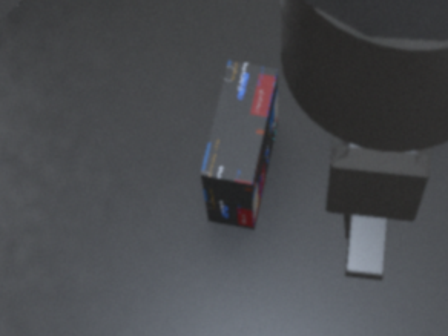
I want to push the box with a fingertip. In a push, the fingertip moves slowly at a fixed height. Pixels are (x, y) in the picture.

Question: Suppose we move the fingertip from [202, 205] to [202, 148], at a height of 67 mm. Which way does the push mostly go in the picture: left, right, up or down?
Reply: up

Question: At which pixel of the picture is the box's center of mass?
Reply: [241, 147]

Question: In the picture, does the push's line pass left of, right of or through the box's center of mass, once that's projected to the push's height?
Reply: Left of it

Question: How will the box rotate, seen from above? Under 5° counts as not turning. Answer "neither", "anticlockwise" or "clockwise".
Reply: clockwise
